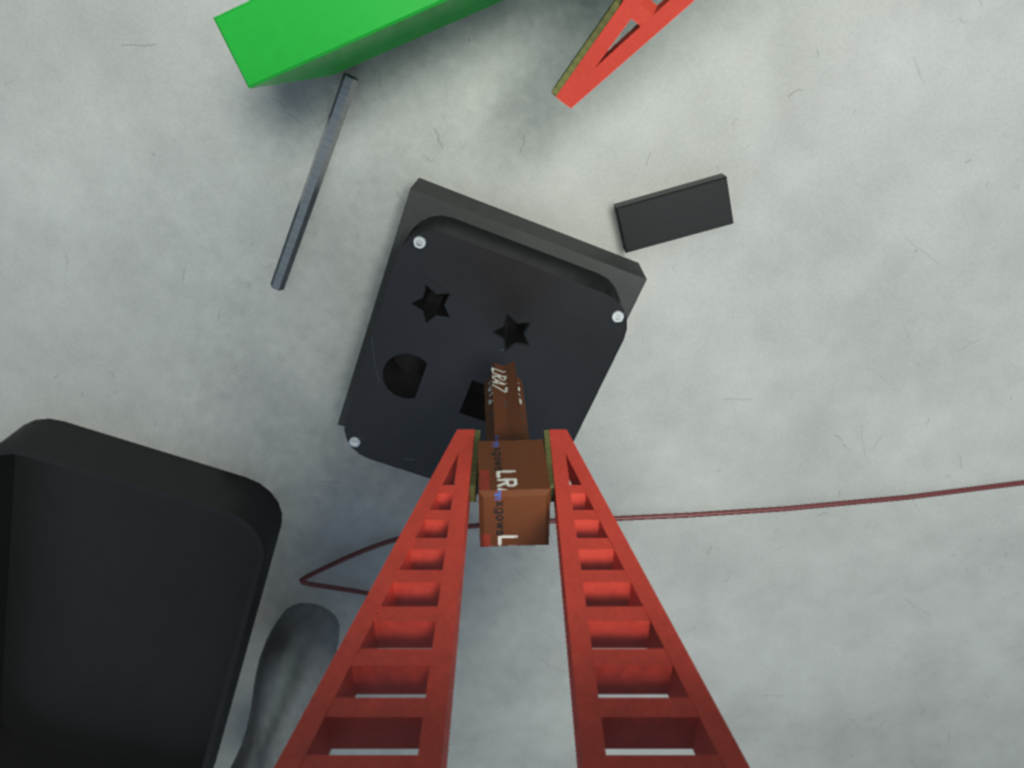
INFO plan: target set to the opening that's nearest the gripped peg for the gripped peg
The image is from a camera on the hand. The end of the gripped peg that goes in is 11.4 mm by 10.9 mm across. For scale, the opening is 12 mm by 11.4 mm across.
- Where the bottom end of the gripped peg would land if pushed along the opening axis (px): (505, 344)
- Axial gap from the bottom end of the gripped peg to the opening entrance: 24 mm
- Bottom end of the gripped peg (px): (503, 375)
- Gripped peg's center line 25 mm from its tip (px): (506, 417)
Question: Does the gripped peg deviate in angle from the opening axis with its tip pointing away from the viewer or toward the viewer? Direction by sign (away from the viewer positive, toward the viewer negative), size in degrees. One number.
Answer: -1
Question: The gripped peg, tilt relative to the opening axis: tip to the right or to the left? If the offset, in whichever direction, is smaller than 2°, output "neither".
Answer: Left
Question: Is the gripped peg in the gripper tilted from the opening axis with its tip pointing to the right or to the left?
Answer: Left
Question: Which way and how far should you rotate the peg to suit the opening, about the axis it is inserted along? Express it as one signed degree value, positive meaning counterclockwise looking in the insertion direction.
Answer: -21°
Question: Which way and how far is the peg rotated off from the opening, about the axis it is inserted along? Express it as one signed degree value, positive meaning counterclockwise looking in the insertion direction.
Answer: +21°
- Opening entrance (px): (512, 333)
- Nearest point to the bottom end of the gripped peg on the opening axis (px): (511, 364)
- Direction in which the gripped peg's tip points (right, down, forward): [-0.05, -0.47, 0.88]
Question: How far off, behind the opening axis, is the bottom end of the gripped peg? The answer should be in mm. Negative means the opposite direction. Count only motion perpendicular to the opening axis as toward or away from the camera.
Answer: 4
